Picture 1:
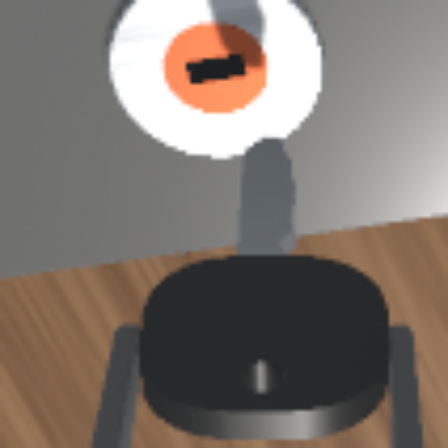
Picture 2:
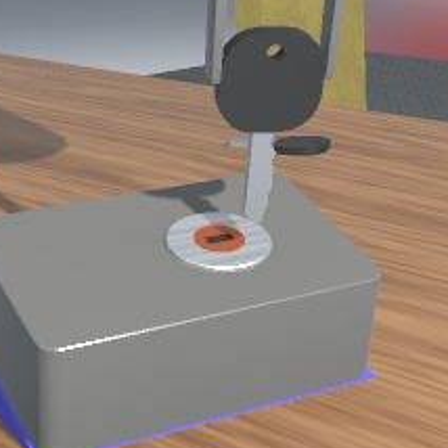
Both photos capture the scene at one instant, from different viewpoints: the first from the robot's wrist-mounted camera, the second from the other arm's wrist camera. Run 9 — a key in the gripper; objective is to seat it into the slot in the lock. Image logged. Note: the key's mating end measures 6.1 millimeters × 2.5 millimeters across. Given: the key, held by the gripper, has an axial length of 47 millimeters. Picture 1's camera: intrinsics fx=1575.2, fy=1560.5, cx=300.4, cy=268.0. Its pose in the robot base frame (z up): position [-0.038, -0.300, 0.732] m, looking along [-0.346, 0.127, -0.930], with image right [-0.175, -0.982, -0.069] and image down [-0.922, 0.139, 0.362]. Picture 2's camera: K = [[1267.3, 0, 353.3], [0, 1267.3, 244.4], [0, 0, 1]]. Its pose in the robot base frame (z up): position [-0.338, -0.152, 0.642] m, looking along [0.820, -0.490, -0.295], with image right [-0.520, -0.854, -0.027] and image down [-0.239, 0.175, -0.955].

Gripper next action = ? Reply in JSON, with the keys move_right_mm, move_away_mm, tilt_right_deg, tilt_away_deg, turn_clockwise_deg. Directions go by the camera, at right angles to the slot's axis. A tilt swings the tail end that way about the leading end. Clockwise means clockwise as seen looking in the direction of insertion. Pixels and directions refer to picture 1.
{"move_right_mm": -7.0, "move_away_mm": -4.8, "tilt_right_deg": -1, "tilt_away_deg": 0, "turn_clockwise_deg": -10}
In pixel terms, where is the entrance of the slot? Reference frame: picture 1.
(216, 68)
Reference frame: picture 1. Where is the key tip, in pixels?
(271, 145)
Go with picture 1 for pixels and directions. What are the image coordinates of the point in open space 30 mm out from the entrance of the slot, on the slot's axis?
(198, 220)
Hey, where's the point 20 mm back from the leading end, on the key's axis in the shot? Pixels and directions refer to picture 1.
(268, 249)
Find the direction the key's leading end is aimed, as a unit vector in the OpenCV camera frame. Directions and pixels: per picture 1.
[0.00, -0.60, 0.80]
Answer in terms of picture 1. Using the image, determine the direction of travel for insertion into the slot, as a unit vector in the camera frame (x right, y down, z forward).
[0.02, -0.61, 0.79]
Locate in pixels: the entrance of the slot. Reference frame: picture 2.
(219, 238)
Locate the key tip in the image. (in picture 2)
(255, 220)
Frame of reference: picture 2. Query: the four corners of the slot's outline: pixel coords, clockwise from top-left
(203, 237), (229, 233), (235, 239), (209, 244)
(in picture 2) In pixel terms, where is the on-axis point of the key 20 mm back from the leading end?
(263, 142)
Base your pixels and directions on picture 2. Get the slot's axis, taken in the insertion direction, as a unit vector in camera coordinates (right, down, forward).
[-0.12, 0.85, 0.51]
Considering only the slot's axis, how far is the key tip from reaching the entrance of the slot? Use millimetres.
8 mm
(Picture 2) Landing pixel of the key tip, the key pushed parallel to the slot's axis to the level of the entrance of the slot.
(252, 248)
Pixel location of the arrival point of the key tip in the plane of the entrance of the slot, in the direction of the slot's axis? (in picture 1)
(273, 110)
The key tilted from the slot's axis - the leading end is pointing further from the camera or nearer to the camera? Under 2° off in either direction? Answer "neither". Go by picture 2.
neither
